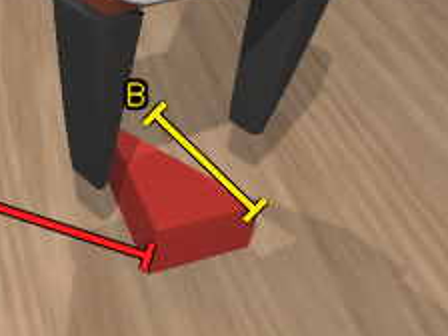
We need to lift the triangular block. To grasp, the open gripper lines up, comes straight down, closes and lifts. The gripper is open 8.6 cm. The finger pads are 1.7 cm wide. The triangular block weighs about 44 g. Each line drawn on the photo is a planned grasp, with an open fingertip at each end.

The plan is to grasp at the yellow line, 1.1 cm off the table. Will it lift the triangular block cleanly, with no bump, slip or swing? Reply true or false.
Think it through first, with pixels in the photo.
Open fingertips: (154, 113) and (254, 210)
Way in: a finger hits the triangular block at (249, 198).
Answer: false
